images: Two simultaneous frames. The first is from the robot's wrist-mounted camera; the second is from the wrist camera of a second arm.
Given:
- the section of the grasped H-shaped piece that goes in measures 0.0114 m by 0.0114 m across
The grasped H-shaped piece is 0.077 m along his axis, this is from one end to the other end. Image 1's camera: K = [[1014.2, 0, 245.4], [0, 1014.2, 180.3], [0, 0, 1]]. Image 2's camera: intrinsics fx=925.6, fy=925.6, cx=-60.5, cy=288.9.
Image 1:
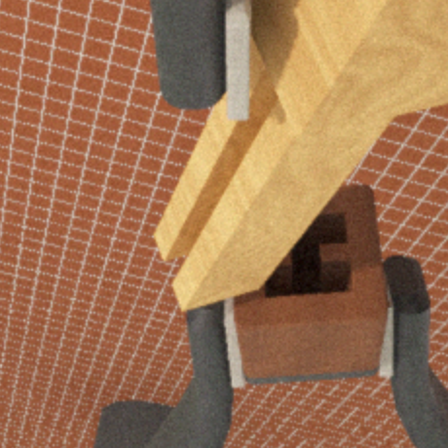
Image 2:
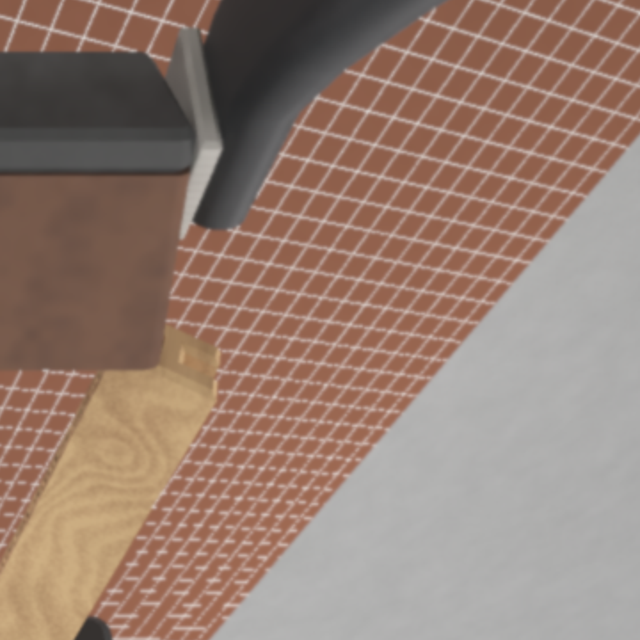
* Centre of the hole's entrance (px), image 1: (305, 253)
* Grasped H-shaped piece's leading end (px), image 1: (205, 263)
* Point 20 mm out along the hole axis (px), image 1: (305, 186)
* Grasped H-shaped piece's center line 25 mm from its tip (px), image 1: (254, 185)
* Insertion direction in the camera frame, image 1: [0.06, 0.48, 0.88]
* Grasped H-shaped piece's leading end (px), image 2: (172, 348)
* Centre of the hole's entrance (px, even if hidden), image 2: (44, 312)
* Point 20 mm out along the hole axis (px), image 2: (34, 448)
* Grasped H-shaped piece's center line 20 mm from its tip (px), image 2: (99, 480)
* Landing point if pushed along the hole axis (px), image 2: (176, 322)
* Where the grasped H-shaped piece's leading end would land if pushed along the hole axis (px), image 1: (207, 273)

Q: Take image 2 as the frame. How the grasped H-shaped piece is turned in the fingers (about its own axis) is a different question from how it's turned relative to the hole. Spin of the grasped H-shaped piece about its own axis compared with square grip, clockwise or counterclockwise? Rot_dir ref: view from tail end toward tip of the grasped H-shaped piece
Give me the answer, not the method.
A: Counterclockwise

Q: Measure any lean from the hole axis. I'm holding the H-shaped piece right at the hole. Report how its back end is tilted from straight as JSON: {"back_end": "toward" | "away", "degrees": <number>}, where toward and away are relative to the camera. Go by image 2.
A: {"back_end": "toward", "degrees": 7}

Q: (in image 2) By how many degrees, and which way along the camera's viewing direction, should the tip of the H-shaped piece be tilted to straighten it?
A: 7° toward the camera

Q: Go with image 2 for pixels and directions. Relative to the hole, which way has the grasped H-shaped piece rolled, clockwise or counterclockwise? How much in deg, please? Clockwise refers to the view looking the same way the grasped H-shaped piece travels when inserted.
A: Counterclockwise, 19 degrees

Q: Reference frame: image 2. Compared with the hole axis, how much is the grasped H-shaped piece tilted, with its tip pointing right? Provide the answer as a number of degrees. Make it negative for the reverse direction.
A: 17

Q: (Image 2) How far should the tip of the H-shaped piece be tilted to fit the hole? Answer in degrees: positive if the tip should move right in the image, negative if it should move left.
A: -17°
